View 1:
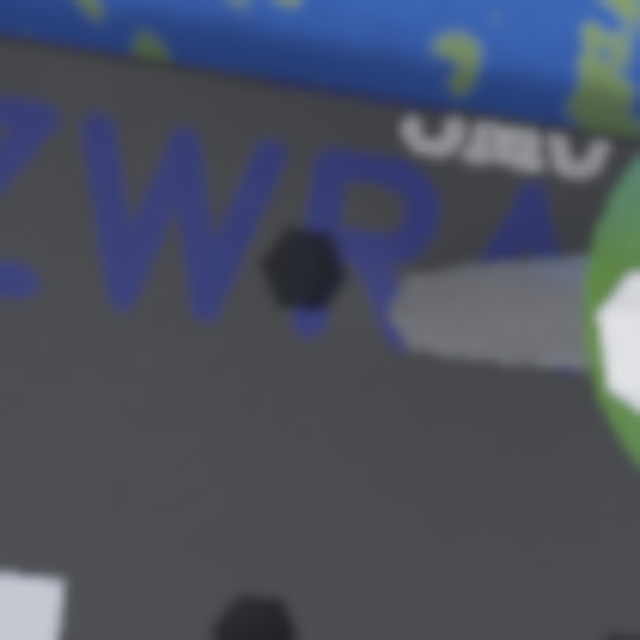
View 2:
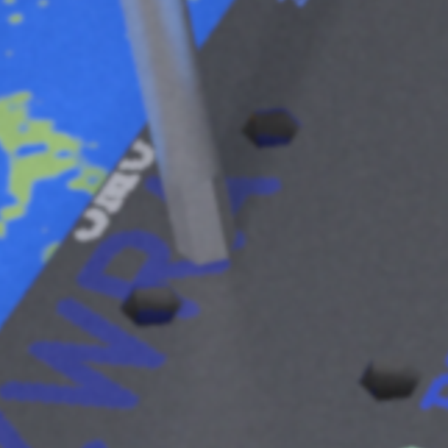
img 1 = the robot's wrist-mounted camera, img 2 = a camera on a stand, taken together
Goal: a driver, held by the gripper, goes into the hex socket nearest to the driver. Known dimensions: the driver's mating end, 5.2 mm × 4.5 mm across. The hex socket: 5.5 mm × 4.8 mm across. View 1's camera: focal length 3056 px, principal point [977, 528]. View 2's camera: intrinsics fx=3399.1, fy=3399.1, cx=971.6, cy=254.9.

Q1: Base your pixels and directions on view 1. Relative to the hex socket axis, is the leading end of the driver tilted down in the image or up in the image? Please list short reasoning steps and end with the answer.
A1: Leading end at [429, 312]
50 mm back along its center line: [603, 312]
If it were straight, that would be at [590, 383]
The difference has a component of 70.1 px up in the image
At about 22.17 px/mm, that's 70.1 / 22.17 = 3.2 mm
Its tail end leans asin(3.2 / 50) = 4° that way, so its leading end points down in the image
Final answer: down
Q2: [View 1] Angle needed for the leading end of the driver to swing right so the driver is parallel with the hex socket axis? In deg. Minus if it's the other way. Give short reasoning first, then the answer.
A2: Leading end at [429, 312]
50 mm back along its center line: [603, 312]
If it were straight, that would be at [590, 383]
The difference has a component of 15.3 px right
At about 21.95 px/mm, that's 15.3 / 21.95 = 0.7 mm
Its tail end leans asin(0.7 / 50) = 1° that way, so its leading end points left
Final answer: 1
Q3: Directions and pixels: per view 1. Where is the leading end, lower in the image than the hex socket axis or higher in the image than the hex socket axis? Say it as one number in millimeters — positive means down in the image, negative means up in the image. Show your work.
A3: Leading end at [429, 312], hex socket at [305, 269]
Gap along the axis ≈ 0.3 mm
Pushed straight in, it lands at [429, 311]
Its miss has a component of 44.6 px down in the image
Scale that way ≈ 16.66 px/mm
Offset = 44.6 / 16.66 = 2.7 mm
Final answer: 2.7
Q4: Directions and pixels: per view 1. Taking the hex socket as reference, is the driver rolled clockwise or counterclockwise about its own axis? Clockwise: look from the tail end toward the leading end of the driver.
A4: counterclockwise
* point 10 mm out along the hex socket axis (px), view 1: [324, 278]
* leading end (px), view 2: [208, 246]
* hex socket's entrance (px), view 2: [152, 304]
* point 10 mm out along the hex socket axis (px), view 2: [139, 225]
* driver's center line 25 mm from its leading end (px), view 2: [161, 34]
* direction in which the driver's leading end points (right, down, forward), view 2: [-0.01, 0.69, 0.72]
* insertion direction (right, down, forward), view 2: [-0.07, 0.67, 0.74]
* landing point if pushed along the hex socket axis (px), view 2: [208, 248]
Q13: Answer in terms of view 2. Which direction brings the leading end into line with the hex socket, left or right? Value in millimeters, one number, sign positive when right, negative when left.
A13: -5.4
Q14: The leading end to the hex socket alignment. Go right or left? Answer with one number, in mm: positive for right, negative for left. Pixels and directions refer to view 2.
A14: -5.4
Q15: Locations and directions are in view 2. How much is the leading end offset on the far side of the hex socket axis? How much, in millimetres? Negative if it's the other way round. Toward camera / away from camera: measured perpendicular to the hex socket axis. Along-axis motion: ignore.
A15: 5.6
